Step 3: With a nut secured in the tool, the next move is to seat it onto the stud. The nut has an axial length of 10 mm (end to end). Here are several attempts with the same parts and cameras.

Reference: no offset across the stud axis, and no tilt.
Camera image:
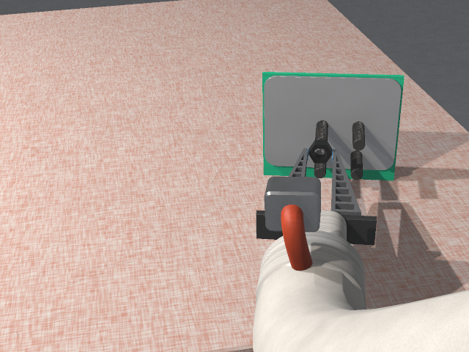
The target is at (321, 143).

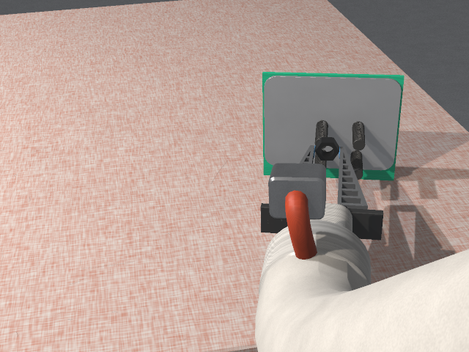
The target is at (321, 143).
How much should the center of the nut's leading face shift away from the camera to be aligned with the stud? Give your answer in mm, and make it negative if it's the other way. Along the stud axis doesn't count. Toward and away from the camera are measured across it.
5.7
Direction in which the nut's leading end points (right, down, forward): [0.11, -0.55, 0.83]
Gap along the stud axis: 14.4 mm

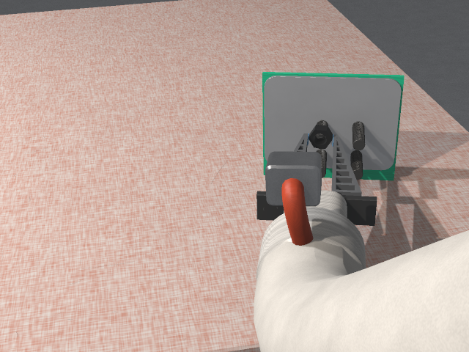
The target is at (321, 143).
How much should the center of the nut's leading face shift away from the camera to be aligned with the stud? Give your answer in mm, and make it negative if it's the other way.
11.1
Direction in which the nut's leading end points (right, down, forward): [0.25, -0.53, 0.81]
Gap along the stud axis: 1.3 mm

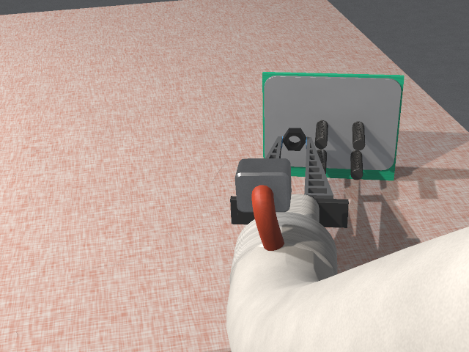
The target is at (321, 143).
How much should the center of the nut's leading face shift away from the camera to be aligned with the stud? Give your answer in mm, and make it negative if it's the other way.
4.9
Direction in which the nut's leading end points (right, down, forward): [0.15, -0.50, 0.85]
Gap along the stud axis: 0.2 mm

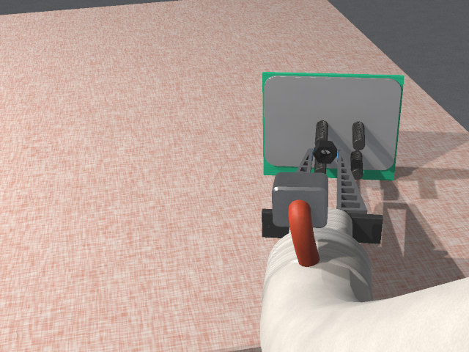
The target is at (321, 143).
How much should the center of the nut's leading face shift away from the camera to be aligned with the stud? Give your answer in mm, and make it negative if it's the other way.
0.3
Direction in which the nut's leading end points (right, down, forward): [0.18, -0.62, 0.76]
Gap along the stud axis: 10.0 mm

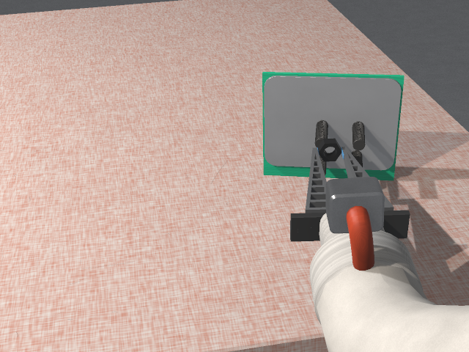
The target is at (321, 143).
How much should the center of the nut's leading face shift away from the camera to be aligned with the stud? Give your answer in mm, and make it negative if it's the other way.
-1.8
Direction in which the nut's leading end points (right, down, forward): [0.00, -0.51, 0.86]
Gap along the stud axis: 2.8 mm

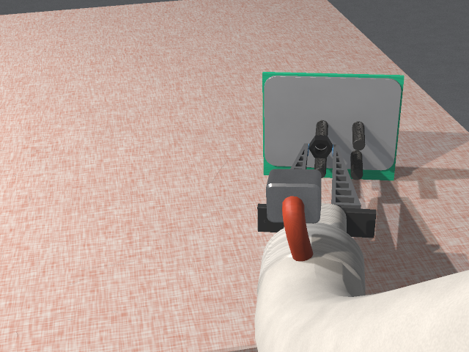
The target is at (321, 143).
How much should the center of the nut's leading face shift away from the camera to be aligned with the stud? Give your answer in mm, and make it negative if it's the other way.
0.0
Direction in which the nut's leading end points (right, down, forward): [0.14, -0.51, 0.85]
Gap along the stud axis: 0.5 mm

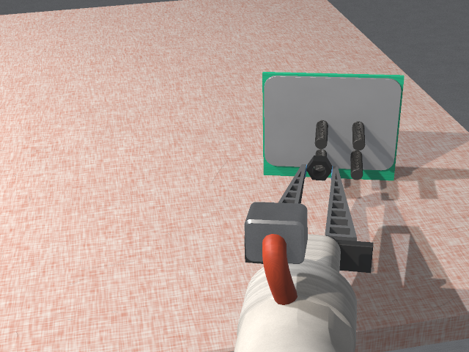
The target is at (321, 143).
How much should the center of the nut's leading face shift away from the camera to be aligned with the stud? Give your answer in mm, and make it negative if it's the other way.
4.5
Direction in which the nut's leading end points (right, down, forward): [0.17, -0.50, 0.85]
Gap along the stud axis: 49.0 mm
